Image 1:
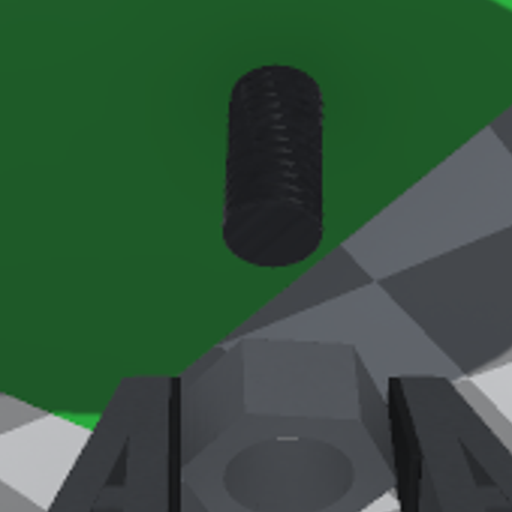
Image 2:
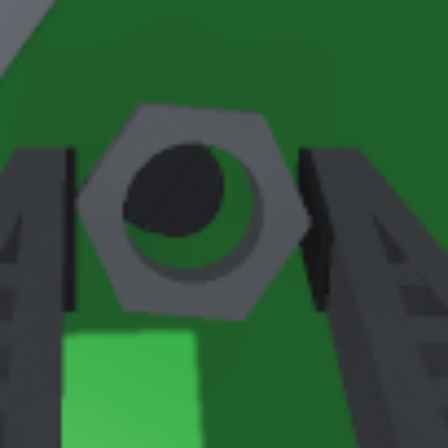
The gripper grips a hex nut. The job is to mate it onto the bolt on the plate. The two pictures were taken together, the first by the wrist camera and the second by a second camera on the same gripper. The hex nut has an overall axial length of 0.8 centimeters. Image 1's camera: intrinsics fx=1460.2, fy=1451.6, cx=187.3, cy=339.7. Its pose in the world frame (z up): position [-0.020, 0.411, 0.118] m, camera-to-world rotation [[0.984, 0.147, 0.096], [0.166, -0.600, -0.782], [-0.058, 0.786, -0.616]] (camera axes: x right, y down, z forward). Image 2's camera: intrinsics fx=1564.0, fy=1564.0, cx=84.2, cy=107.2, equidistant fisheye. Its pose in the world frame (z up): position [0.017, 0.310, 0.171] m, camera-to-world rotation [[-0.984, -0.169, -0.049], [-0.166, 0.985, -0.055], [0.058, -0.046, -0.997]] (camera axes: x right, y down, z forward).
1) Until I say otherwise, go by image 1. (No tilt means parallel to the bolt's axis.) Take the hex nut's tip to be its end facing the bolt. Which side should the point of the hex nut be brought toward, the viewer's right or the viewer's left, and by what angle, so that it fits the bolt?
The viewer's right, 3.4°

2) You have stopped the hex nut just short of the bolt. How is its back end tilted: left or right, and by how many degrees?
Right, 3.4°

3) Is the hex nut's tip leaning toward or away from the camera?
It's leaning away from the camera.

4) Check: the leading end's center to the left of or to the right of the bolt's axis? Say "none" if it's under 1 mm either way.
Right

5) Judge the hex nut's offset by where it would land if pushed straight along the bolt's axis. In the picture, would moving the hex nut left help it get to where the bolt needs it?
Yes
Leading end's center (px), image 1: [284, 400]
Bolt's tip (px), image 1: [272, 236]
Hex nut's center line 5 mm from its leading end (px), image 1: [286, 444]
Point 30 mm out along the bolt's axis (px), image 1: [264, 500]
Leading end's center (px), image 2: [186, 202]
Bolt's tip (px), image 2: [175, 186]
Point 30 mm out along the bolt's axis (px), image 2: [220, 188]
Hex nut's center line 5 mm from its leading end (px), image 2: [190, 208]
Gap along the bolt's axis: 20.4 mm
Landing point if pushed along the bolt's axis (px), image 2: [160, 199]
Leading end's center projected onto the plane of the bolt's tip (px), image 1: [287, 228]

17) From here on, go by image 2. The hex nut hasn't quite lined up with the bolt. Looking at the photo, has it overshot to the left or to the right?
It has overshot to the left.

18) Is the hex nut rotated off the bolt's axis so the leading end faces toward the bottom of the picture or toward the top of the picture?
Up

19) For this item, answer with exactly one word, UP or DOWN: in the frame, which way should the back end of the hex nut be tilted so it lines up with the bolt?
UP

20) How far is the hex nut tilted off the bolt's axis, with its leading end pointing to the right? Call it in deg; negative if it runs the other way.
3.3
